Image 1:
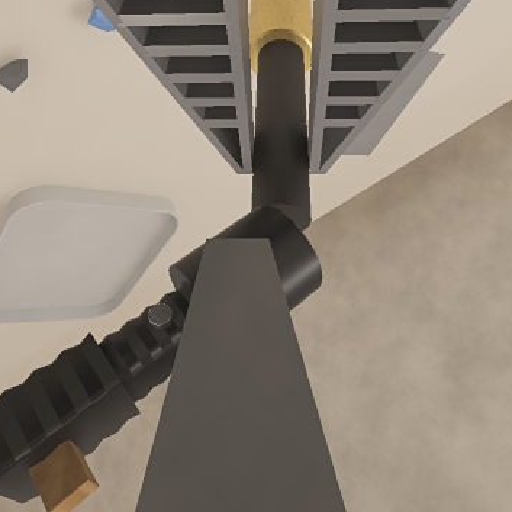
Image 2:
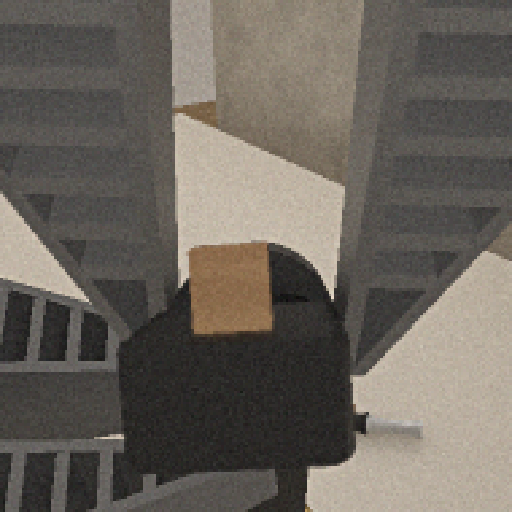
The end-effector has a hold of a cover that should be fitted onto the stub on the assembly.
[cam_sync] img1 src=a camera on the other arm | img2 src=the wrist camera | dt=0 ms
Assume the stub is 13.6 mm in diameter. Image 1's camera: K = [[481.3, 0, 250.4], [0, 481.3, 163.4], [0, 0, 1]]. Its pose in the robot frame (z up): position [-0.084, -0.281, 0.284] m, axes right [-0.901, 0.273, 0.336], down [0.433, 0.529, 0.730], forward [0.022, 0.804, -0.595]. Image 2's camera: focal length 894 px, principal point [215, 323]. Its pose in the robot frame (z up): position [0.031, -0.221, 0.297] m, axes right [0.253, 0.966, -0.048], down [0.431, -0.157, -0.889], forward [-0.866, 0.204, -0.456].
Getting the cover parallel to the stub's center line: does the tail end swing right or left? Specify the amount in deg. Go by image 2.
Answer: 1° right
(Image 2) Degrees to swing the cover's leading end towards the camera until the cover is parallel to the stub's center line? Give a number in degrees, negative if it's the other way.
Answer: 48
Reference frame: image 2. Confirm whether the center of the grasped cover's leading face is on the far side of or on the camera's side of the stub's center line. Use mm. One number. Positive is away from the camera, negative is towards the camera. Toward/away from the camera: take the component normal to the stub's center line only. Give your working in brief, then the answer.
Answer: Image 2: leading end at [258, 313], stub at [273, 352]
Image 1: leading end at [287, 246], stub at [281, 220]
Let g be the gap along the axis, d the offset away from image 2's camera, and s the offset to the right in image 2
s ≈ -2.2 mm
In image 2 it looks 5.8 mm out along the axis: 0.63 g + 0.78 d + 0.01 s = 5.8
In image 1 it looks 5.5 mm out along the axis: 0.86 g + 0.04 d + 0.51 s = 5.5
Solving: g = 7.6 mm, d = 1.3 mm
So: 1.3
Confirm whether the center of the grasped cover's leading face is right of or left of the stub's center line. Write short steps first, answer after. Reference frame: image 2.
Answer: Leading end at [258, 313], stub at [273, 352]
Gap along the axis ≈ 7.7 mm
Pushed straight on, it lands at [258, 346]
Its miss has a component of 14.8 px left
Scale that way ≈ 6.6 px/mm
Offset = 14.8 / 6.6 = 2.2 mm
So: Left
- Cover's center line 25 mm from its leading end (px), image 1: [189, 319]
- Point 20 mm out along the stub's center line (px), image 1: [281, 307]
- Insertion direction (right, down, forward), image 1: [0.04, -0.79, 0.61]
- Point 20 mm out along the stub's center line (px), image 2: [275, 259]
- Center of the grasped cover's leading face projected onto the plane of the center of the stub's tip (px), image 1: [287, 215]
